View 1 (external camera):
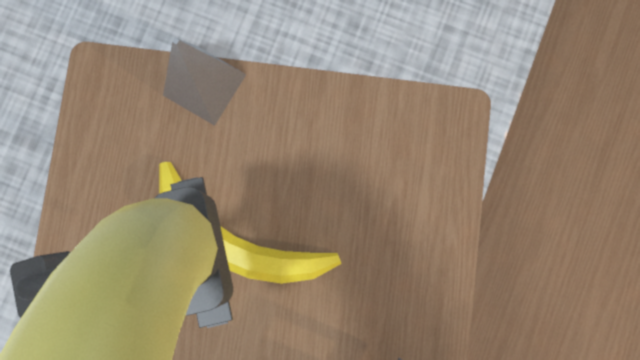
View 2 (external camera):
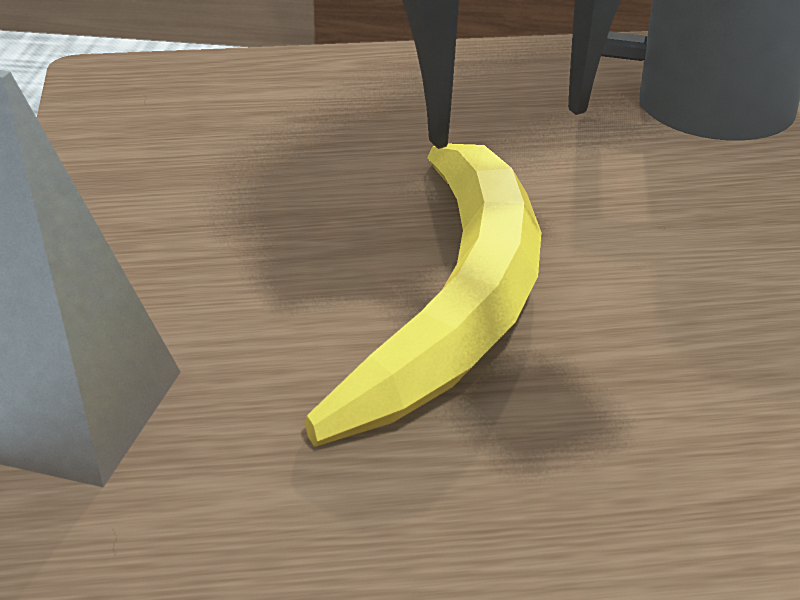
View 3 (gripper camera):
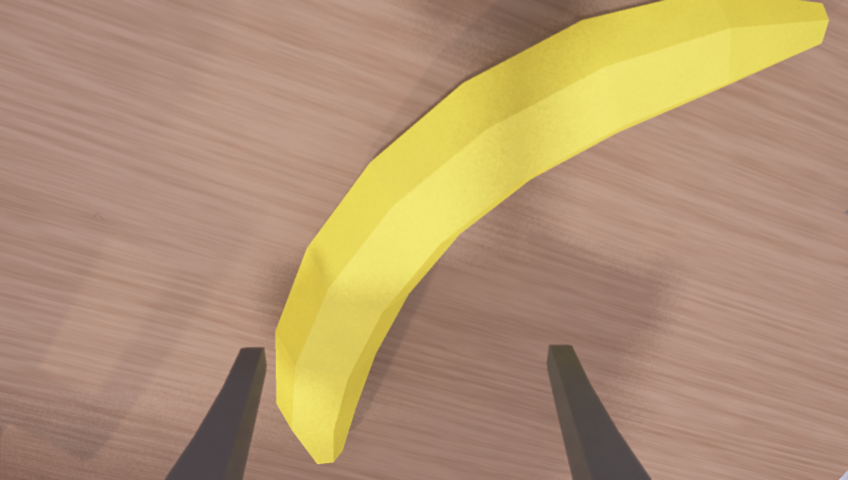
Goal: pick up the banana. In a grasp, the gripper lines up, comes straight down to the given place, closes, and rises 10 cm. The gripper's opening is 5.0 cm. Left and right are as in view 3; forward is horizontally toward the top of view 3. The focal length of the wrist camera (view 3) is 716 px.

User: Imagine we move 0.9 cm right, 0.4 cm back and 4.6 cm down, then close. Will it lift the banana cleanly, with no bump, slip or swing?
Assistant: No

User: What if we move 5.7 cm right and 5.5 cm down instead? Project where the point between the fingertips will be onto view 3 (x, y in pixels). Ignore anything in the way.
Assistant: (639, 205)

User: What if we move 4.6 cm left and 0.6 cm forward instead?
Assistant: (137, 330)

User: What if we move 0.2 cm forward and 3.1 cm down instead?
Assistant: (406, 252)

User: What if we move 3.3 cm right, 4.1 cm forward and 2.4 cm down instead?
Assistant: (588, 83)

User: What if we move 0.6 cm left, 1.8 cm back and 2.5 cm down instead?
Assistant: (378, 344)

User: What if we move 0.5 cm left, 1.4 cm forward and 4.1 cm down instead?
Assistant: (384, 182)
